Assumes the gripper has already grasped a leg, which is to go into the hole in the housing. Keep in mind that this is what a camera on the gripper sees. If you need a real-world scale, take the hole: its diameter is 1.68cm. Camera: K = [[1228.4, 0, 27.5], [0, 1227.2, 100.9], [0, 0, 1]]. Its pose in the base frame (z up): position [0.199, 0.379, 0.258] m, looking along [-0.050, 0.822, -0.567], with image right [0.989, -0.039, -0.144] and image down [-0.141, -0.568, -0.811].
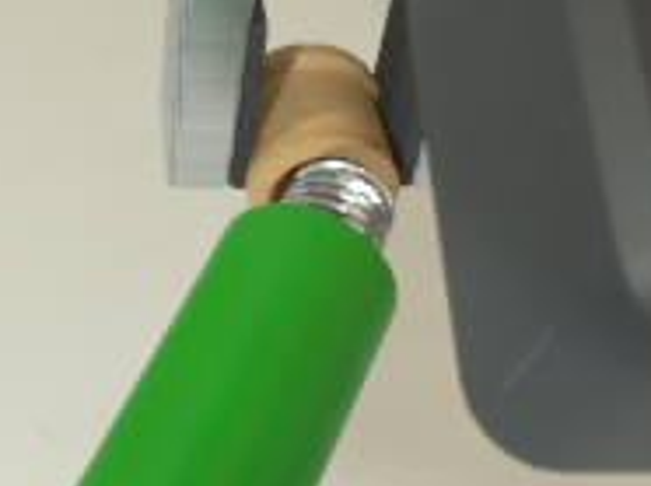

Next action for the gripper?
Swing the leg's back end 26° right and 10° farther from the camera, pivoting on its tip. Shift the leg 2.8 mm left and 9.4 mm farther from the camera. Then slide it straight in.
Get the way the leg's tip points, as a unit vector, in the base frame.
[0.52, 0.86, -0.03]
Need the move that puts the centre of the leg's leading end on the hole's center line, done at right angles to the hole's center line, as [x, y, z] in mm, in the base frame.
[-0.9, 0.6, -9.7]
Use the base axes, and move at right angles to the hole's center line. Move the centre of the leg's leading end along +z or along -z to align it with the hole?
-z
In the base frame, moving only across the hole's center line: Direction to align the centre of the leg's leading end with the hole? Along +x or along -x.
-x
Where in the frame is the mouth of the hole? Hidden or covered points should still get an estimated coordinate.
(323, 196)
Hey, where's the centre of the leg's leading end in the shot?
(343, 201)
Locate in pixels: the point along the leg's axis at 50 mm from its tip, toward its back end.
(215, 451)
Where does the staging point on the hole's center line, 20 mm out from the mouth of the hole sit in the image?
(346, 288)
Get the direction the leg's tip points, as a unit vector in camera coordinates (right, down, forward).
[0.48, -0.54, 0.69]
